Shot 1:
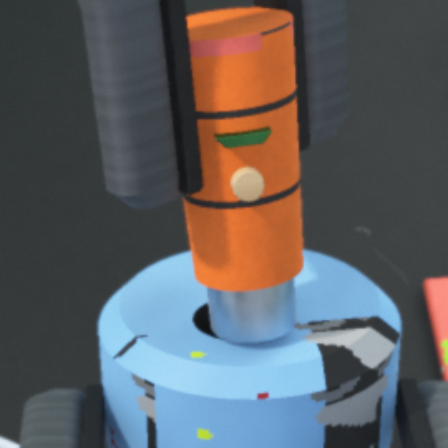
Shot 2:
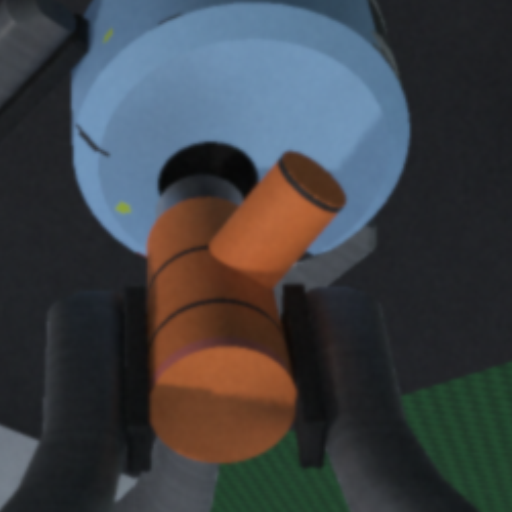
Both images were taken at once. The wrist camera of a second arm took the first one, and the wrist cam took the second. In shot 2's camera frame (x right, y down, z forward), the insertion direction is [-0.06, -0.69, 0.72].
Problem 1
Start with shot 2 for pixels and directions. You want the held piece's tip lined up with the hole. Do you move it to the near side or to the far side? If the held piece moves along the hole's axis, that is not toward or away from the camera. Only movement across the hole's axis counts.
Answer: near side
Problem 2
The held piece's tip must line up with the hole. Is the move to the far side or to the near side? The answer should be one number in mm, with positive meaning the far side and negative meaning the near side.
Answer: -3
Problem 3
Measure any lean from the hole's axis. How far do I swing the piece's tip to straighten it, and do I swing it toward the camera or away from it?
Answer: 7°, toward the camera
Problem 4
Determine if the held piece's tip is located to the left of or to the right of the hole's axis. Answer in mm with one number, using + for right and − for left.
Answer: -1
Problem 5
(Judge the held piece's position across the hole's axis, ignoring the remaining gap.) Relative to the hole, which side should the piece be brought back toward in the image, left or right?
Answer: Right
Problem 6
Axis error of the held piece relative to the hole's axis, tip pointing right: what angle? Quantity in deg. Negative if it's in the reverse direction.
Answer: 0
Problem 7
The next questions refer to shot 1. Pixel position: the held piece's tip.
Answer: (254, 325)
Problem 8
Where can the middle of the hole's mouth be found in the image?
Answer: (239, 318)
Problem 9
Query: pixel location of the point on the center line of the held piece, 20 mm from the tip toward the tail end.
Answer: (236, 134)
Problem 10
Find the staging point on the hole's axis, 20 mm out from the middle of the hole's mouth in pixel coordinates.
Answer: (238, 135)
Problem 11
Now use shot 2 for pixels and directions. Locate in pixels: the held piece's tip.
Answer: (200, 212)
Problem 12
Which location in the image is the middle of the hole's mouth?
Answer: (208, 182)
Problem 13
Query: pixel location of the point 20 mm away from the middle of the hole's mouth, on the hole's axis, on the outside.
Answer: (225, 322)
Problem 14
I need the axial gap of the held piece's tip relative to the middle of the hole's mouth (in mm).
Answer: 1 mm
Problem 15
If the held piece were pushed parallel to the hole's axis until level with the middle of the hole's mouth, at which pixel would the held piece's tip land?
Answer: (200, 208)
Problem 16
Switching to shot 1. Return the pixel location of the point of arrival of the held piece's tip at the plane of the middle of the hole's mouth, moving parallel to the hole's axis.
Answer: (254, 330)
